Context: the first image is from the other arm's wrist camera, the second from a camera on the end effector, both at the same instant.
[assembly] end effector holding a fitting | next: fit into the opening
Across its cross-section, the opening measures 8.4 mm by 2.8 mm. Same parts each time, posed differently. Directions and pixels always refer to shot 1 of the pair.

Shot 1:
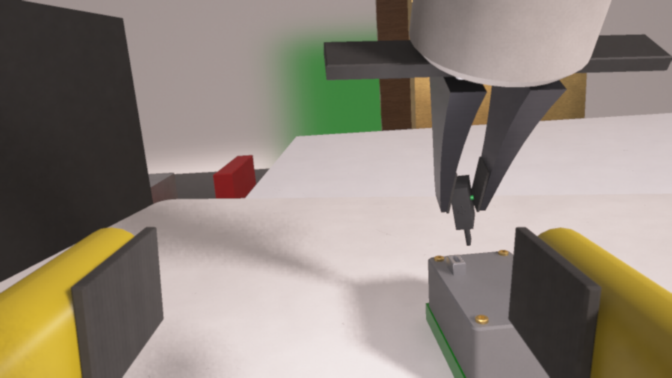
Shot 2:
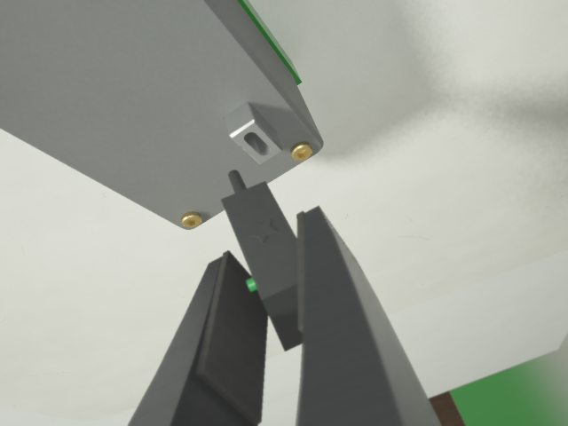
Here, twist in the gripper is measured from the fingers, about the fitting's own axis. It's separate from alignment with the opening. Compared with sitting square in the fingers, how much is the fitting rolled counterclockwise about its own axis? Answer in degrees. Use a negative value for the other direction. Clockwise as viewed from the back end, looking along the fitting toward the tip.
-21

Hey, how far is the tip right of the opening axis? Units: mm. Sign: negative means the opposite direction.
+6.2

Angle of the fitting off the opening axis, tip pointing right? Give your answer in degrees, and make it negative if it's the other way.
+8

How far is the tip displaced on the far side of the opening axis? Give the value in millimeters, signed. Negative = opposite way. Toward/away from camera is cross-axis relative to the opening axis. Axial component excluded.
-1.4

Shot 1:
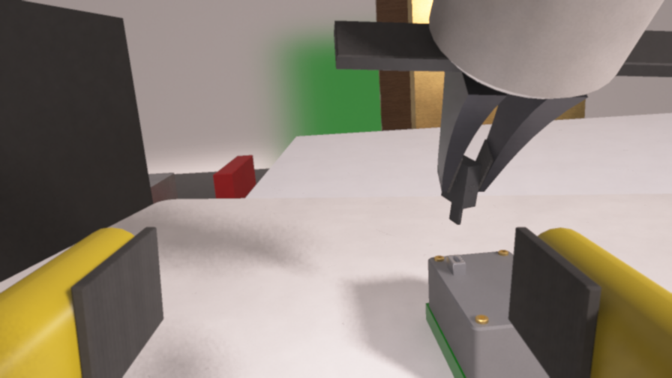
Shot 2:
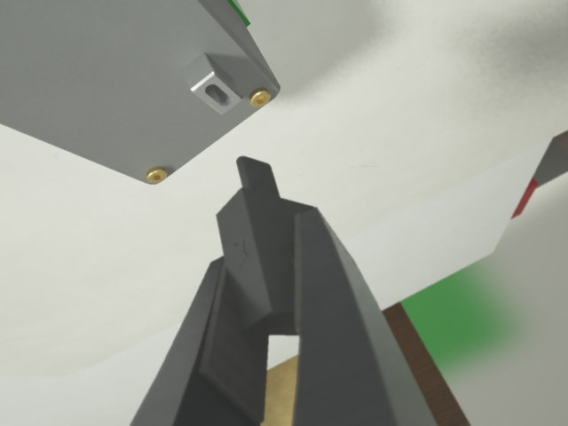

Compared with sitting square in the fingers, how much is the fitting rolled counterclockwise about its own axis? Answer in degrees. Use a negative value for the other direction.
+22

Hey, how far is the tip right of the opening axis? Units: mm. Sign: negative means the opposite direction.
-0.4

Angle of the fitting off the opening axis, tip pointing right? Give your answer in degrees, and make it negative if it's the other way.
-8

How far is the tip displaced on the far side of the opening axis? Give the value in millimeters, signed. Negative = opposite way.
-2.2

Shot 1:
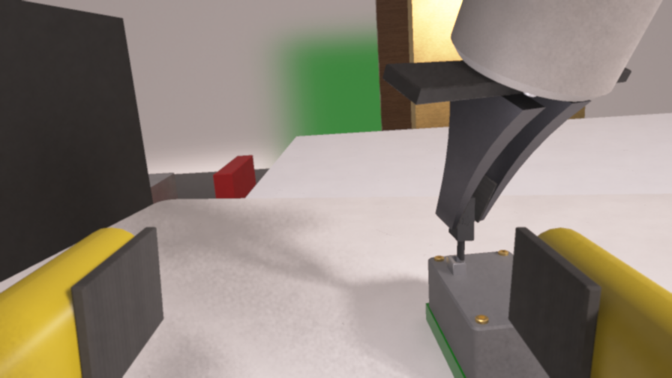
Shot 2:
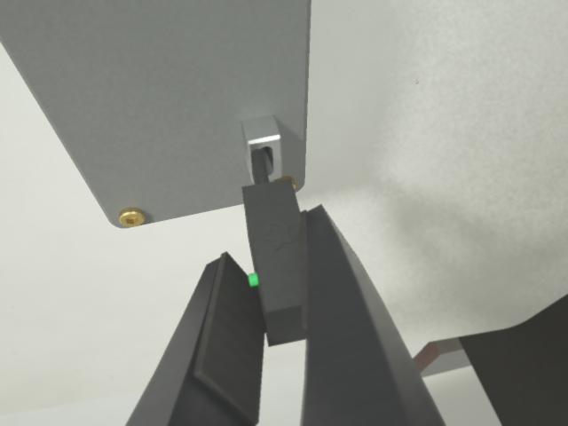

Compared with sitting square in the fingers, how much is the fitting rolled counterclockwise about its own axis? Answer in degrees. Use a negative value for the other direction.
-30

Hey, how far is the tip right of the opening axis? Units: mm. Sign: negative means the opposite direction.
+2.2

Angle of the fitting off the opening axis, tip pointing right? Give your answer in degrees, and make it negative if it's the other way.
-1

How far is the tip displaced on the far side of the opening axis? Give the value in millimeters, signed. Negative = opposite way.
-0.7

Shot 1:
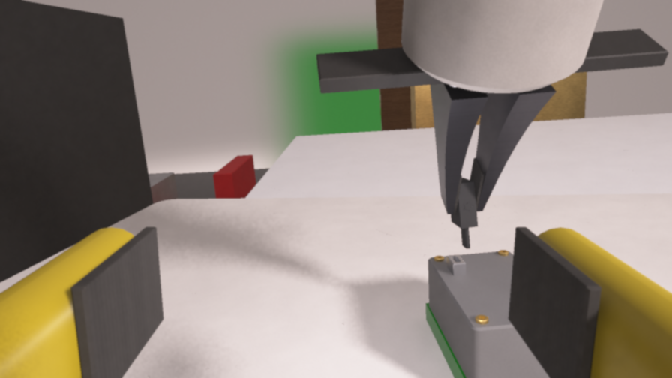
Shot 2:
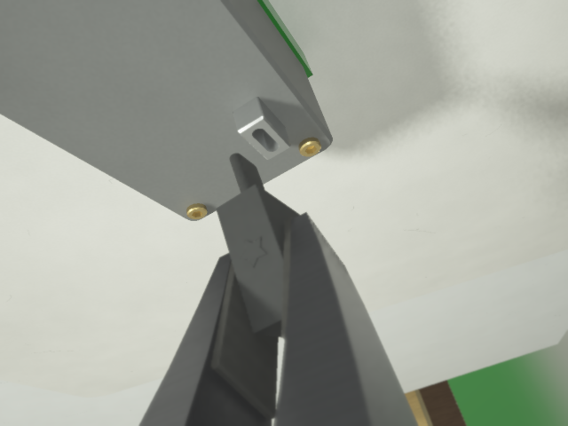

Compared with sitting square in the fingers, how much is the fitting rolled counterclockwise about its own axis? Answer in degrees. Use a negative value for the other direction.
0

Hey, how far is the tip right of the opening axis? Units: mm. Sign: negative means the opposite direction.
+4.8

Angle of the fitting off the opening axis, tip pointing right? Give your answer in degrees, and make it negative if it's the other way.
+4

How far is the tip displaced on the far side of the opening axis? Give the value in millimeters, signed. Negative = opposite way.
-6.1

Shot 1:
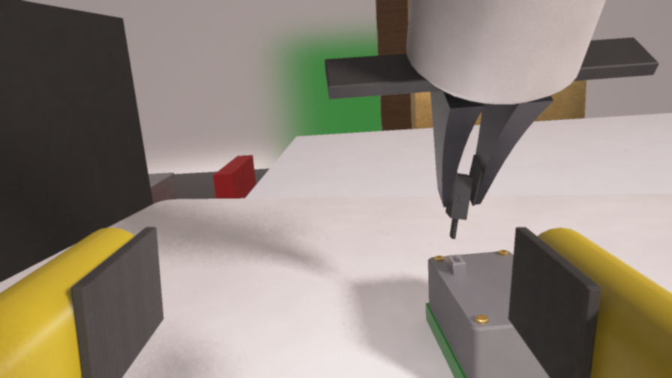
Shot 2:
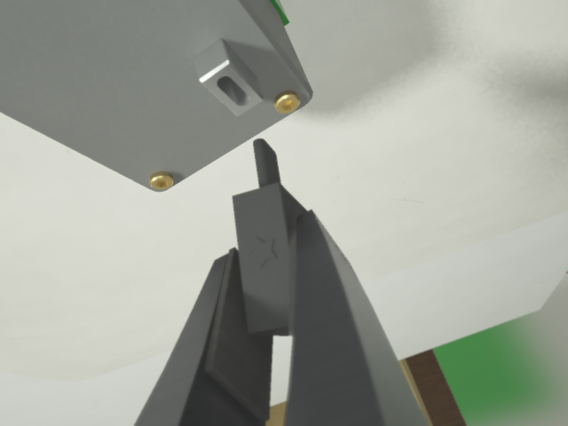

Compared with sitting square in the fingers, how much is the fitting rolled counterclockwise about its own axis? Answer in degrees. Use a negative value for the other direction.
-7

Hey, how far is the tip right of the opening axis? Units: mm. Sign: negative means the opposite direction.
-1.7

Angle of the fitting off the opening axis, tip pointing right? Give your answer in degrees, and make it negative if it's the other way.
-9

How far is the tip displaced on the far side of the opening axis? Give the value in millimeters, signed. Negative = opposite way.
+6.6
